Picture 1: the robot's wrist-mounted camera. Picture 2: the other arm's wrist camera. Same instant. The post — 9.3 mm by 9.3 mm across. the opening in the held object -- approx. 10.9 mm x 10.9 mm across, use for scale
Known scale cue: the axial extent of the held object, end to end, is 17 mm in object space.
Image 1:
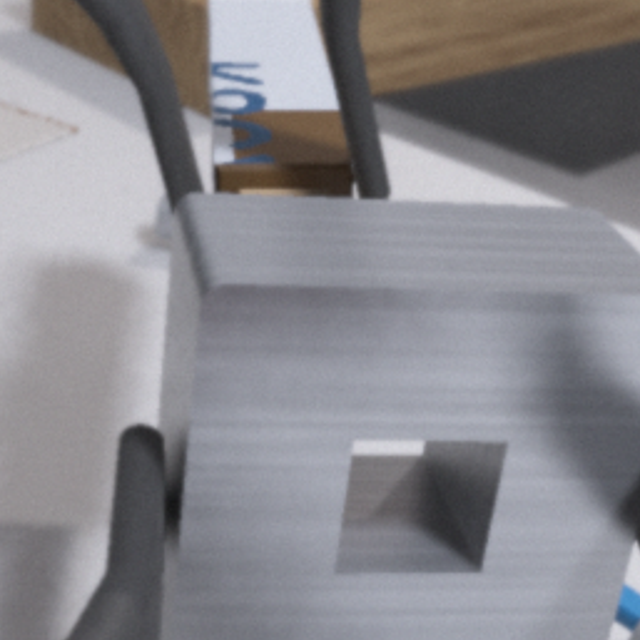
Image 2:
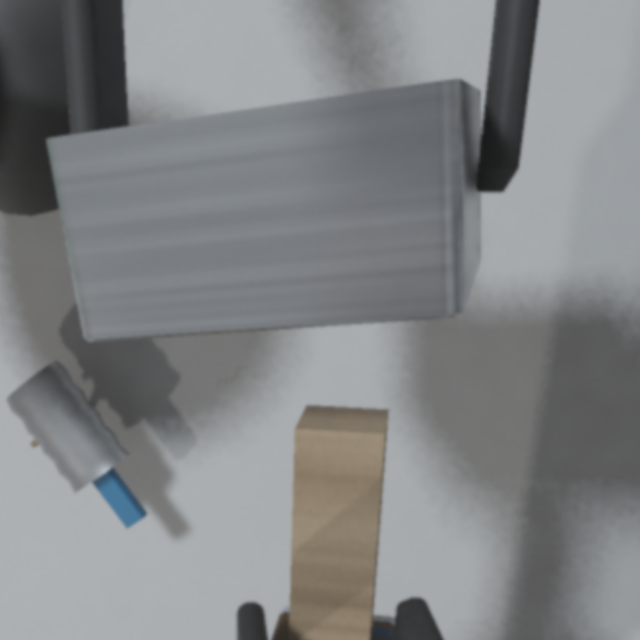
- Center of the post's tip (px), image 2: (343, 418)
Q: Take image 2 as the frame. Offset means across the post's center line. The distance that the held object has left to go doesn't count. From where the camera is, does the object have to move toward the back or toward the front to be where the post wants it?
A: back
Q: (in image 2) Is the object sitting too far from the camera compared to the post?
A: No
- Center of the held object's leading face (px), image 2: (301, 297)
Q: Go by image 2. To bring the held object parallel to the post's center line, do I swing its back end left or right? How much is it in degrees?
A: 7° right
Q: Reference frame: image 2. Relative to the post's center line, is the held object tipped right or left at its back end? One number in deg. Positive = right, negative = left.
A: -7
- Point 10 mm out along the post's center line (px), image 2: (348, 324)
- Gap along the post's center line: 12.9 mm
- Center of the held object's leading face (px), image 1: (367, 395)
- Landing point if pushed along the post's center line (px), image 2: (298, 422)
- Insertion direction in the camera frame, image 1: [-0.03, -0.47, 0.88]
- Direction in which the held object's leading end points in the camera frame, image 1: [-0.15, -0.46, 0.87]
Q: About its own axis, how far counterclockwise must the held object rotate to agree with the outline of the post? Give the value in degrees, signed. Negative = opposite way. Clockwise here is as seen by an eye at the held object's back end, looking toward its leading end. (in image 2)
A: +5
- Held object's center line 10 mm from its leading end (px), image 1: (397, 460)
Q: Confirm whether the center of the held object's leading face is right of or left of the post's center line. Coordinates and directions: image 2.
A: Left
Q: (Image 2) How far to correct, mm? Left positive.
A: -4.8 mm
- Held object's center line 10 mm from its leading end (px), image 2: (292, 189)
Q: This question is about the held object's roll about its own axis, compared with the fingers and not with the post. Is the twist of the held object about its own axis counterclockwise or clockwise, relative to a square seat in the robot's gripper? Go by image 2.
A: Clockwise
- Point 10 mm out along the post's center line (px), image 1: (306, 404)
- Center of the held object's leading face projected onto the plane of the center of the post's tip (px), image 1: (351, 323)
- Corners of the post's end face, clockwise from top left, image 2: (306, 404), (389, 409), (384, 434), (294, 428)
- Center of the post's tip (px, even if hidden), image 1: (299, 348)
